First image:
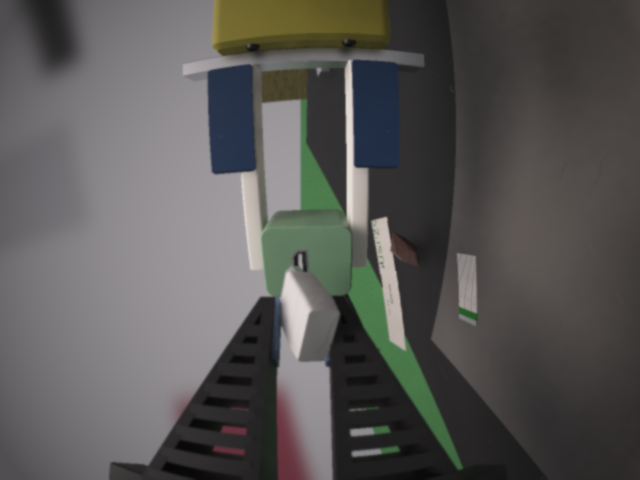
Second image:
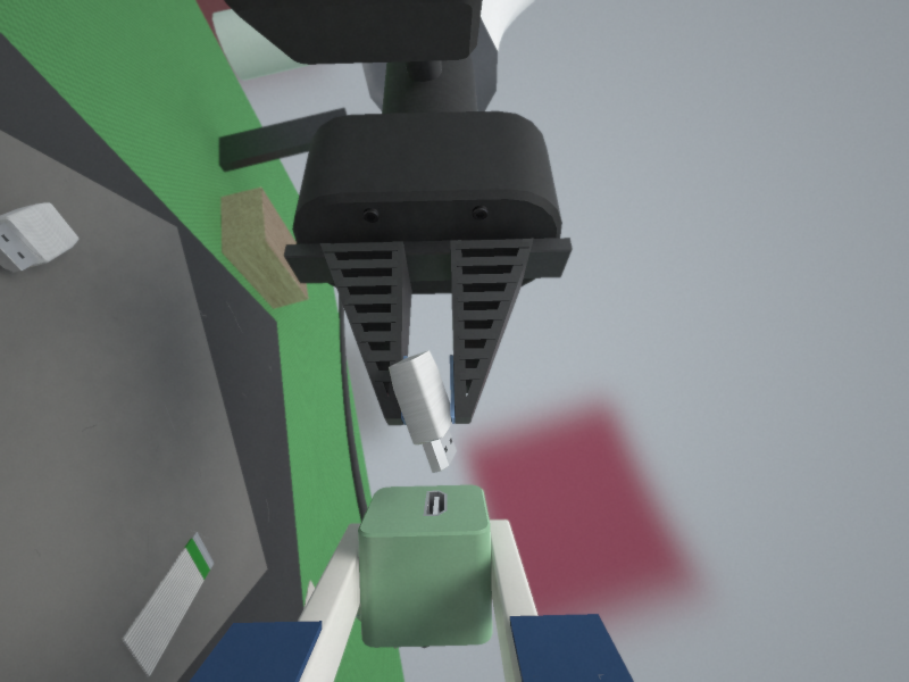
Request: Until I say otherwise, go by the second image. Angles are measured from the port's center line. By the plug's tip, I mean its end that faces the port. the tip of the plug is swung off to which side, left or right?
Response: right

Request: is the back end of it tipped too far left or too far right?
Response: left

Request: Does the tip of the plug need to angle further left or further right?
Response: Further left

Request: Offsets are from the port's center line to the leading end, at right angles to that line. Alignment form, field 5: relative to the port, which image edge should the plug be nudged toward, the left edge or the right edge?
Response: Left edge

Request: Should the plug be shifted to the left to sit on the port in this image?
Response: Yes

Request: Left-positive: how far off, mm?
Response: -3.3 mm

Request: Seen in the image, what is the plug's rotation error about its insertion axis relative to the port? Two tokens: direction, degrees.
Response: clockwise 14.3

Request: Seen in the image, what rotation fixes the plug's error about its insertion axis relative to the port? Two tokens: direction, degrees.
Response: anticlockwise 14.3
